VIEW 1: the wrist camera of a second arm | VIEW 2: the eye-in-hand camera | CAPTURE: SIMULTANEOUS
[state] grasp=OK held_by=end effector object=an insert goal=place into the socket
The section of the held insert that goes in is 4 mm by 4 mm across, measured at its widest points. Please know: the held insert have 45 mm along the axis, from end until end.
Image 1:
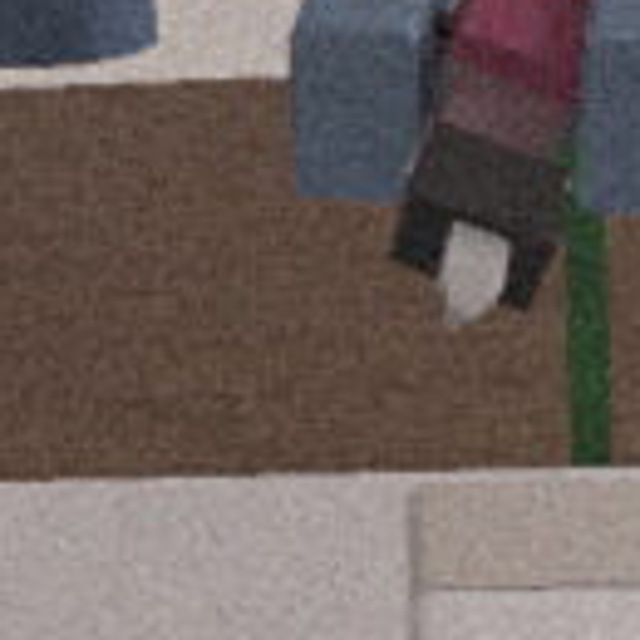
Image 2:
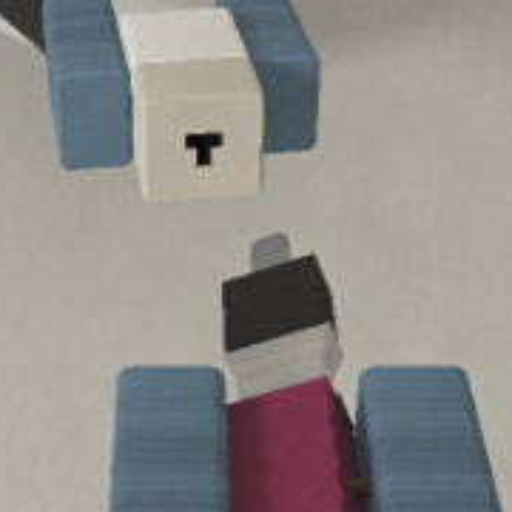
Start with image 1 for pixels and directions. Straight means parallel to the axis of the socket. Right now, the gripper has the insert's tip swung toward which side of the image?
Left
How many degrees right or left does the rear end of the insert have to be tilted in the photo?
8° left.
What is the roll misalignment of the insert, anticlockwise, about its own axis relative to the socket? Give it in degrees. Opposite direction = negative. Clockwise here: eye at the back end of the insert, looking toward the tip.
21
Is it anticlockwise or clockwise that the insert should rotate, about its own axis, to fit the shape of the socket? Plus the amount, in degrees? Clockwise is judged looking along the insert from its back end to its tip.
Clockwise, 21 degrees
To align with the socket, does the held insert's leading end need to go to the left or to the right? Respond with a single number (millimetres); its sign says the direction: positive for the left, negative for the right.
-3.3
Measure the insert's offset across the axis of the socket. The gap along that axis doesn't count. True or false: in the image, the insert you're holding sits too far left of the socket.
True
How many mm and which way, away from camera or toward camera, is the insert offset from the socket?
2.7 mm toward the camera.
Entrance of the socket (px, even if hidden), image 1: (539, 584)
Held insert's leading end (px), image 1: (458, 321)
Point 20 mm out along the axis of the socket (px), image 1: (517, 384)
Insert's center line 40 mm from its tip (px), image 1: (514, 45)
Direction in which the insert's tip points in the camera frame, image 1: [-0.15, 0.56, -0.82]
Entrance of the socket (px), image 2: (204, 150)
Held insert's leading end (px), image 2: (272, 240)
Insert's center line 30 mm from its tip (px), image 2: (289, 433)
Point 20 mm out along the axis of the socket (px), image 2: (233, 242)
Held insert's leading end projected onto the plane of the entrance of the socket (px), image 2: (233, 130)
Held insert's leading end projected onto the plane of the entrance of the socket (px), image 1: (475, 551)
